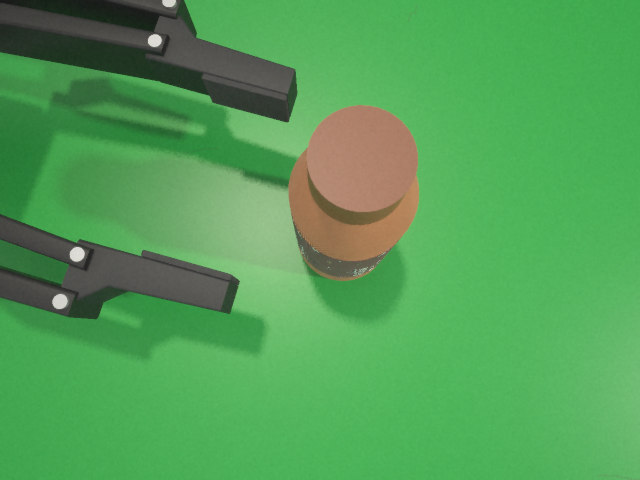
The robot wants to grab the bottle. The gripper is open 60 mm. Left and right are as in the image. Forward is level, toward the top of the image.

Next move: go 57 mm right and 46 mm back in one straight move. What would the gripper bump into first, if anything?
The bottle
